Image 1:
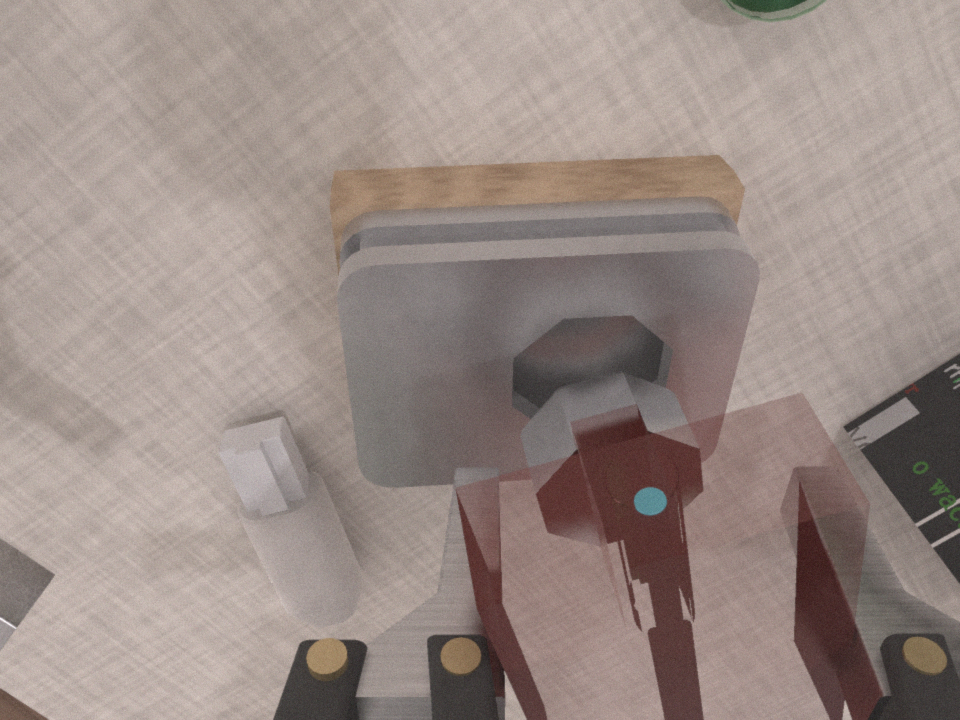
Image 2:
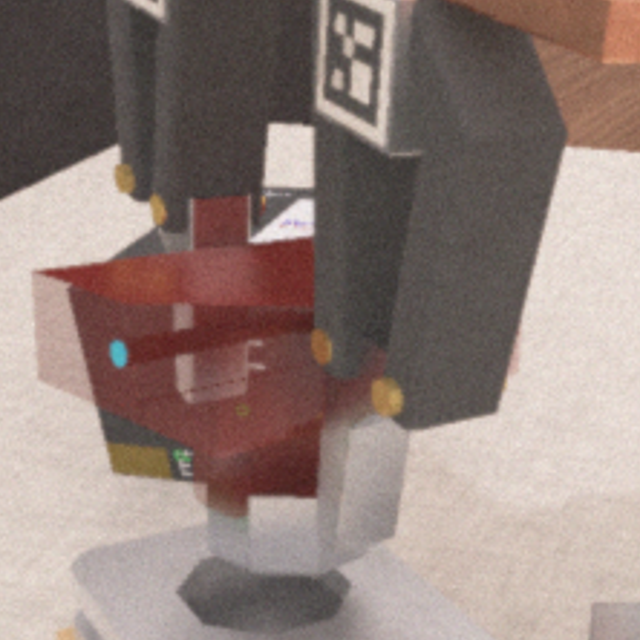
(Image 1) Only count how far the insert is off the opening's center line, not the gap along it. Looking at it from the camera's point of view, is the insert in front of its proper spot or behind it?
behind

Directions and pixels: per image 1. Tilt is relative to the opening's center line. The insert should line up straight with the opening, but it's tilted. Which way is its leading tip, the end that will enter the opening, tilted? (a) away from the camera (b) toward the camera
b

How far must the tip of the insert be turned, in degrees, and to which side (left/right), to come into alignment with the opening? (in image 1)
4 degrees, right
